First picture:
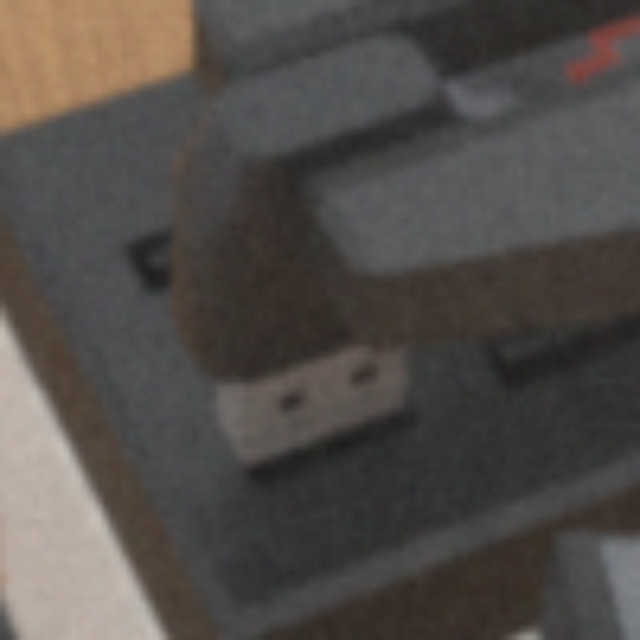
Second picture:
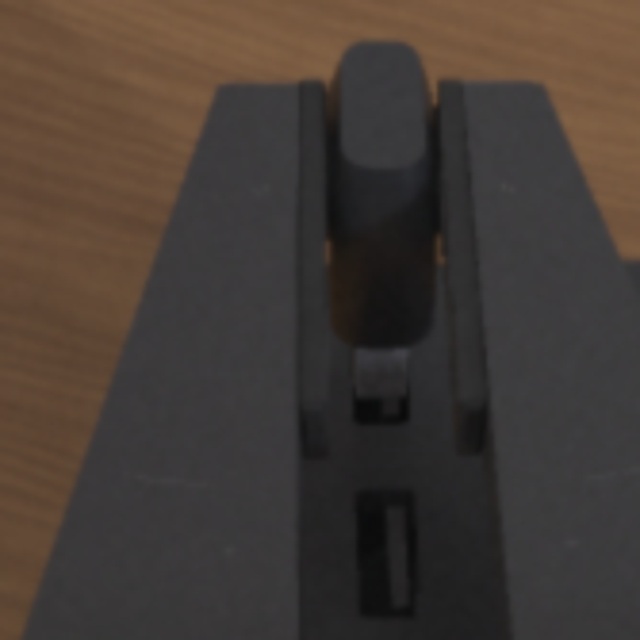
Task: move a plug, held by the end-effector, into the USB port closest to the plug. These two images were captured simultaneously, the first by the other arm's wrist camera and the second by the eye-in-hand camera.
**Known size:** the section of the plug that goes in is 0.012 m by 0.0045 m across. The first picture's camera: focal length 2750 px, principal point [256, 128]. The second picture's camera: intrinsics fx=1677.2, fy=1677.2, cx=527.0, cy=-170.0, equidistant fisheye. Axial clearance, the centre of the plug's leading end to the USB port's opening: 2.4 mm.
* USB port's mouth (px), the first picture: [322, 428]
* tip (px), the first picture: [310, 412]
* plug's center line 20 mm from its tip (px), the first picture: [320, 227]
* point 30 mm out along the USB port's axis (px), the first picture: [337, 140]
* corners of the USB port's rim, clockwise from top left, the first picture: [223, 431], [388, 369], [422, 424], [255, 488]
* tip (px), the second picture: [379, 342]
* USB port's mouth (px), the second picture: [379, 366]
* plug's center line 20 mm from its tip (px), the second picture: [380, 205]
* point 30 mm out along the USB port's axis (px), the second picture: [384, 154]
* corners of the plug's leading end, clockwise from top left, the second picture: [352, 289], [401, 289], [406, 397], [355, 398]
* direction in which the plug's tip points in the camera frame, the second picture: [-0.07, 0.78, 0.62]
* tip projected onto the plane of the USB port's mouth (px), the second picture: [378, 357]
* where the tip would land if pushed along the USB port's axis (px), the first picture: [309, 433]
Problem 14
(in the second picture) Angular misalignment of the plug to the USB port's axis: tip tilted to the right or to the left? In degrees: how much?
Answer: 0 degrees
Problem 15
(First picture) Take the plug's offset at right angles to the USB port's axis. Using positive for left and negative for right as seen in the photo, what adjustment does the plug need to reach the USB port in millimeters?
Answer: -0.9 mm
